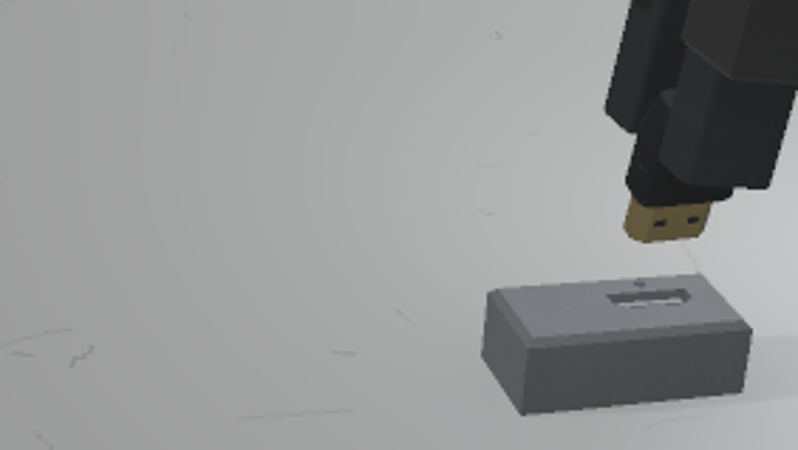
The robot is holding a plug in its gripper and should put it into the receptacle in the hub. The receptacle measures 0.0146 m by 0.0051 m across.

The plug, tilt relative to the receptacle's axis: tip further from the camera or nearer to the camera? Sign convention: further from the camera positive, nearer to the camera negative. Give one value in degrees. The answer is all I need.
+13
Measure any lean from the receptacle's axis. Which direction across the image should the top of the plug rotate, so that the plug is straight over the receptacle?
Left
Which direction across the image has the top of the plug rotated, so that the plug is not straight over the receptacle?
Right
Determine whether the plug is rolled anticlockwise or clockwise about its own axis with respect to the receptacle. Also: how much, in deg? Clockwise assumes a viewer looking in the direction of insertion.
anticlockwise, 3°
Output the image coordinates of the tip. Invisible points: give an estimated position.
x=665, y=232
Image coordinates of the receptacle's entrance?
x=651, y=298
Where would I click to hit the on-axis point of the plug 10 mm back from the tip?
x=679, y=185
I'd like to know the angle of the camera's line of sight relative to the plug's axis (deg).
53°
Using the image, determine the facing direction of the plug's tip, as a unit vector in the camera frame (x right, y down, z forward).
[-0.22, 0.78, 0.59]
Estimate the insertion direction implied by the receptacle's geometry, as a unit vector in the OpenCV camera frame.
[-0.12, 0.91, 0.40]
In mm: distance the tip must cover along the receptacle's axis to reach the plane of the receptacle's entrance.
12.1 mm
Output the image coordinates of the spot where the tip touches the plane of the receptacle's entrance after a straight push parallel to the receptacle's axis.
x=656, y=298
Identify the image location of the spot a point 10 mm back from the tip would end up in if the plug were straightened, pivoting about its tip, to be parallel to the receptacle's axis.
x=673, y=177
